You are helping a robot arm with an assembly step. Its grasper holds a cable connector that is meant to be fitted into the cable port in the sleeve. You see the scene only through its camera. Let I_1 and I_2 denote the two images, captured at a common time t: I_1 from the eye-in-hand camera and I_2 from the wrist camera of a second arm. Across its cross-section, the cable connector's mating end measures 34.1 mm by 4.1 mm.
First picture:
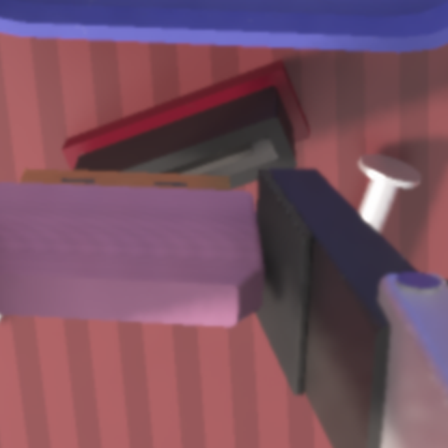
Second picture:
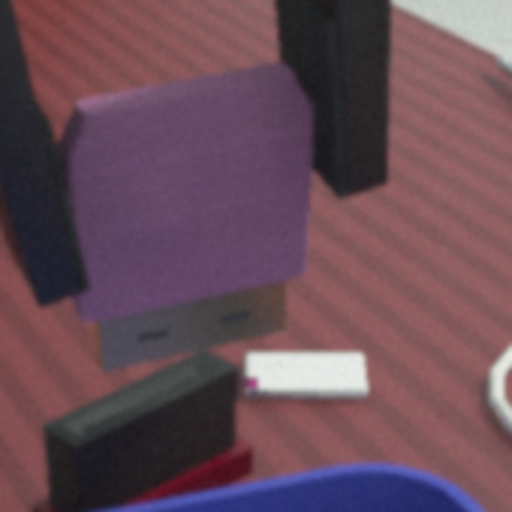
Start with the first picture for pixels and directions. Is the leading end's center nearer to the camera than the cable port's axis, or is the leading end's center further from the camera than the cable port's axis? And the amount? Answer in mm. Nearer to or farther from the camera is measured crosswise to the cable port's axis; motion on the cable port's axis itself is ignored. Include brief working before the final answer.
The first picture: leading end at (125, 183), cable port at (178, 179)
The second picture: leading end at (191, 346), cable port at (142, 395)
Let g be the gap along the axis, d the offset away from the first picture's camera, and s the offset to the right in the first picture
s ≈ -8.6 mm
In the first picture it looks 1.9 mm out along the axis: 0.4 g + 0.91 d + 0.05 s = 1.9
In the second picture it looks 8.0 mm out along the axis: 0.87 g + 0.48 d - 0.07 s = 8.0
Solving: g = 9.4 mm, d = -1.6 mm
Answer: Nearer, 1.6 mm

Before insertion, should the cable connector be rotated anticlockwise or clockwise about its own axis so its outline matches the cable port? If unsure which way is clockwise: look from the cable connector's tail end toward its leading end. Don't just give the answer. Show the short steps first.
Across its leading end, its midline runs from (24, 179) to (229, 186)
Matched to the cable port, that would run from (33, 217) to (221, 147)
So it's rolled about 24° clockwise
Answer: Anticlockwise

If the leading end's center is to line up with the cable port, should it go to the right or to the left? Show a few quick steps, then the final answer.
Leading end at (125, 183), cable port at (178, 179)
Gap along the axis ≈ 9.5 mm
Pushed straight in, it lands at (131, 161)
Its miss has a component of 49.5 px to the left
Scale that way ≈ 5.76 px/mm
Offset = 49.5 / 5.76 = 8.6 mm
Answer: Right

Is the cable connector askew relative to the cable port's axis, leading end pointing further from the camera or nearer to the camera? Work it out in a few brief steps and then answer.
Leading end at (125, 183)
30 mm back along its center line: (114, 255)
If it were straight, that would be at (104, 266)
The difference has a component of 12.1 px nearer to the camera
At about 6.16 px/mm, that's 12.1 / 6.16 = 2.0 mm
Its tail end leans asin(2.0 / 30) = 4° that way, so its leading end points further from the camera
Answer: Further
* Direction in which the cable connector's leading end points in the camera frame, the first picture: [0.13, -0.30, 0.94]
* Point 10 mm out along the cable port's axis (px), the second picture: (141, 344)
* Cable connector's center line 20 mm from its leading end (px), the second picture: (188, 239)
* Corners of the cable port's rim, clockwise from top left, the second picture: (61, 425), (202, 358), (219, 366), (78, 435)
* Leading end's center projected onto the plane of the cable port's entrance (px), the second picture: (190, 395)

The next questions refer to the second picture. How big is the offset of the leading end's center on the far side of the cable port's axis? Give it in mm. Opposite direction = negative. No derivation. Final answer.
-0.2
